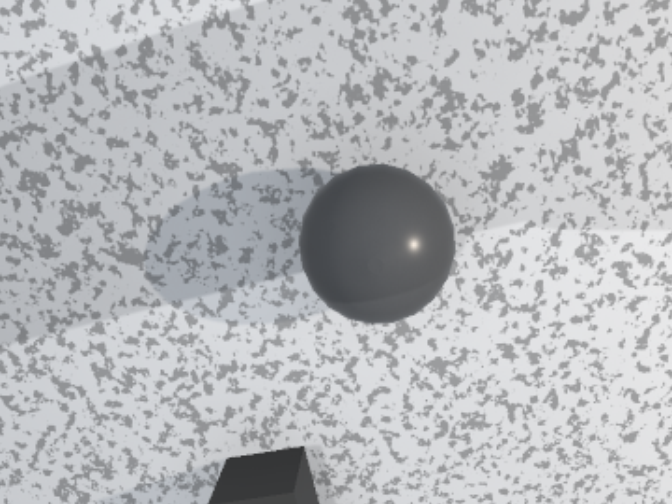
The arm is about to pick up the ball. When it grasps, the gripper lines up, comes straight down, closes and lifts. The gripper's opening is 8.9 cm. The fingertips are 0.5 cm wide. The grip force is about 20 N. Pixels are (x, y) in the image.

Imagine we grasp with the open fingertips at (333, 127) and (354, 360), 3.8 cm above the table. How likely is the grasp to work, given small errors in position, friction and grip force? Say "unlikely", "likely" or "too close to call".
too close to call
